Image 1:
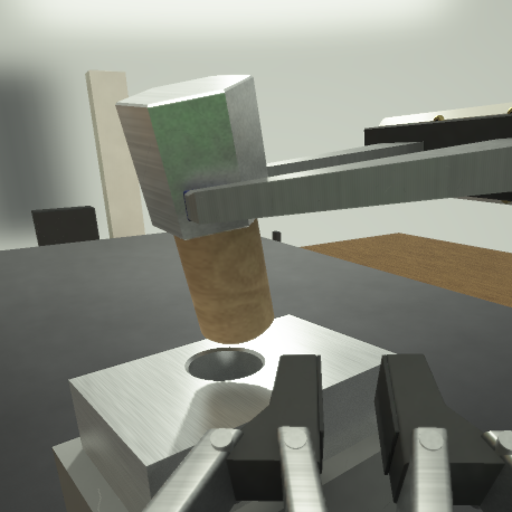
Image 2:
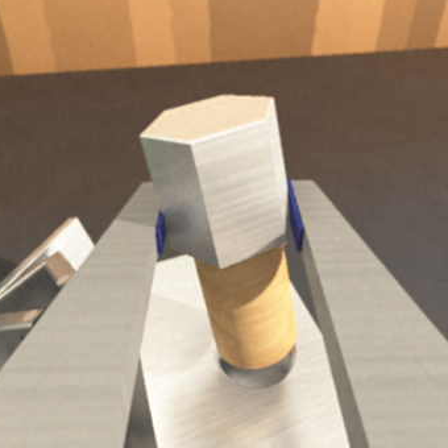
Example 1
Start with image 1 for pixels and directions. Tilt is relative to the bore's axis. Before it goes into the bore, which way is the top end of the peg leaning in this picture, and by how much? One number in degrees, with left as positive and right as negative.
8°

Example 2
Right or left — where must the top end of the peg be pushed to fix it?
It must be pushed to the right.

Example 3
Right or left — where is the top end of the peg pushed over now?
It is pushed over to the left.

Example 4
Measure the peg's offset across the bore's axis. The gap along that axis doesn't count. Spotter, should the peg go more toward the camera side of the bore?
Yes

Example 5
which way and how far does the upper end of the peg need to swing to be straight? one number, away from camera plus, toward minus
+13°

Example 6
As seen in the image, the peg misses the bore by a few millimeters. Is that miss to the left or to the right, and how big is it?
To the right, 5.2 mm
